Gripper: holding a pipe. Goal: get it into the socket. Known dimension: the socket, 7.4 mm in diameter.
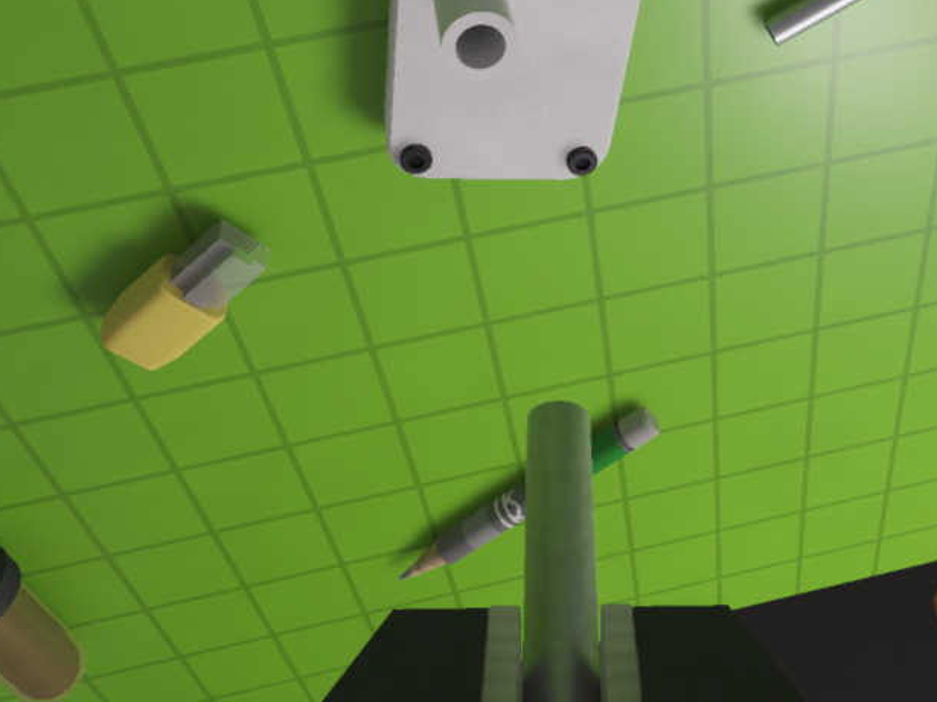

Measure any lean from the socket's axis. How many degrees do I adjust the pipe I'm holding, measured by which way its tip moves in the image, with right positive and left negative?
-10.2°
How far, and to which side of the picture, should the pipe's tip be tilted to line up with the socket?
10.2° to the left
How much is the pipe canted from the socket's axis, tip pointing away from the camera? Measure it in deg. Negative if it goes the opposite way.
-2.9
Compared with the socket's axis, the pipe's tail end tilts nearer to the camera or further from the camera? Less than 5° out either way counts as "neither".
neither
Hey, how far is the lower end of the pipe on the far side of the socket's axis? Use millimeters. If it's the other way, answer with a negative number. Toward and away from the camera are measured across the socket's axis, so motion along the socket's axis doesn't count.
6
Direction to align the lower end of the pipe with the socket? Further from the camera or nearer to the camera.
nearer
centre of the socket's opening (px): x=480, y=47
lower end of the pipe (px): x=558, y=419
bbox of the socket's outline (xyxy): [455, 24, 505, 69]
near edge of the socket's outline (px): x=475, y=25
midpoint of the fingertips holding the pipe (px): x=561, y=677
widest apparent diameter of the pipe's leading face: 63 px
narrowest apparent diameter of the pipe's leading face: 37 px
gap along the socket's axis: 63 mm
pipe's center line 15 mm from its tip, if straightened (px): x=590, y=564
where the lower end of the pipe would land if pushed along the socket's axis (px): x=482, y=80
